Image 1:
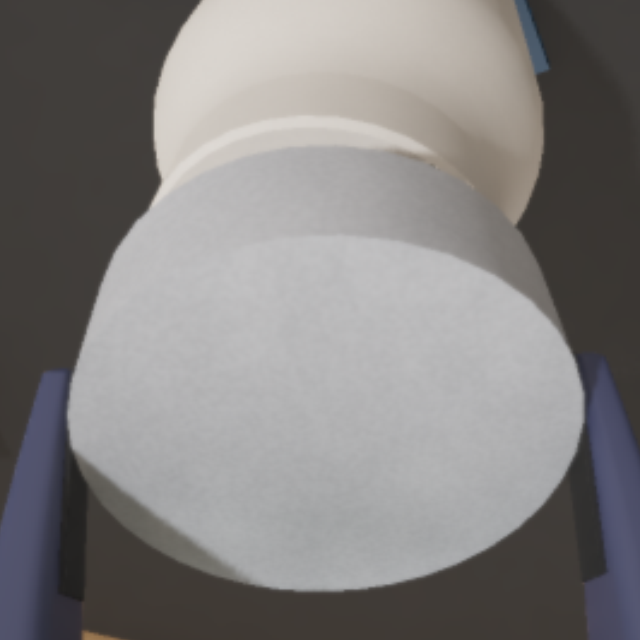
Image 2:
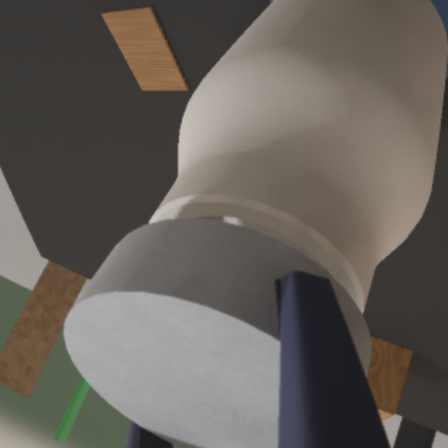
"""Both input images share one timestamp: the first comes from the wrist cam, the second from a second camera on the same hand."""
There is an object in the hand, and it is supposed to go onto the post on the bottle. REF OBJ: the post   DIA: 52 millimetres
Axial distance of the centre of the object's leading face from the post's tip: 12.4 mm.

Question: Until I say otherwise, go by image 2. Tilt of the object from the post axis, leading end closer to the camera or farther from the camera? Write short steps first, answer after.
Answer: Leading end at (231, 328)
10 mm back along its center line: (214, 367)
If it were straight, that would be at (213, 369)
The difference has a component of 2.4 px closer to the camera
At about 1.88 px/mm, that's 2.4 / 1.88 = 1.3 mm
Its tail end leans asin(1.3 / 10) = 7° that way, so its leading end points farther from the camera
Answer: farther
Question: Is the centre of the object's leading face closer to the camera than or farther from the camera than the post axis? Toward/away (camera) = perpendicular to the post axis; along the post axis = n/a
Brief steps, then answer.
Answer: Image 2: leading end at (231, 328), post at (248, 285)
Image 1: leading end at (323, 348), post at (320, 286)
Let g be the gap along the axis, d the offset away from image 2's camera, and s the offset to the right in image 2
s ≈ 0.5 mm
In image 2 it looks 9.6 mm out along the axis: 0.85 g + 0.53 d = 9.6
In image 1 it looks 1.7 mm across the axis (right is positive): -0.9 d + 0.44 s = 1.7
Solving: g = 12.3 mm, d = -1.6 mm
Answer: closer
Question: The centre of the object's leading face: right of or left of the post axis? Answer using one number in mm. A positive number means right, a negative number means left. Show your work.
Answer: Leading end at (231, 328), post at (248, 285)
Gap along the axis ≈ 12.4 mm
Pushed straight on, it lands at (252, 282)
Its miss has a component of 2.5 px right
Scale that way ≈ 4.53 px/mm
Offset = 2.5 / 4.53 = 0.6 mm
Answer: 0.6
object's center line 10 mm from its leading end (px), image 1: (325, 404)
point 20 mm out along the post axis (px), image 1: (303, 390)
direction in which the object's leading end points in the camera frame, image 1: [-0.08, -0.61, 0.79]
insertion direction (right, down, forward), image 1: [0.04, -0.64, 0.77]
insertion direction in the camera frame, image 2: [0.35, -0.79, 0.50]
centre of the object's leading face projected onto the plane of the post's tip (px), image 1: (332, 287)
